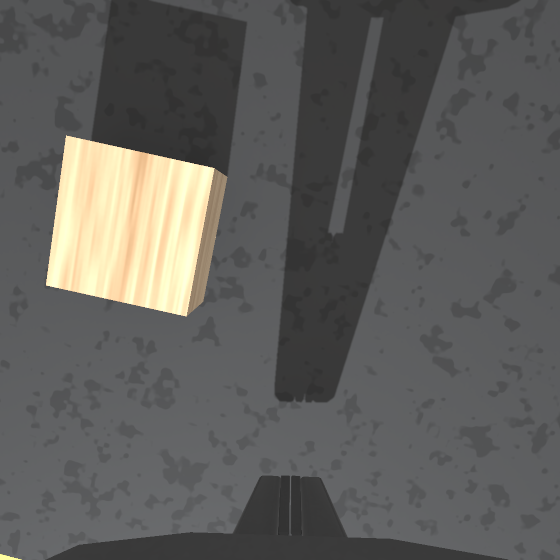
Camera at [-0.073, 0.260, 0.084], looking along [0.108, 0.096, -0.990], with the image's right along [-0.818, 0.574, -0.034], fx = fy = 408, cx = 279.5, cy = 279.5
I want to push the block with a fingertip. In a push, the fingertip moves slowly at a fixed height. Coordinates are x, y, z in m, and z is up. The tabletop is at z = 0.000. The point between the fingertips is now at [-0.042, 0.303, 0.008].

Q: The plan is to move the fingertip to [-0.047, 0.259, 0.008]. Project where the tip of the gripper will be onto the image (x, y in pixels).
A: [178, 292]

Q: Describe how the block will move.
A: It slides along with almost no turn.
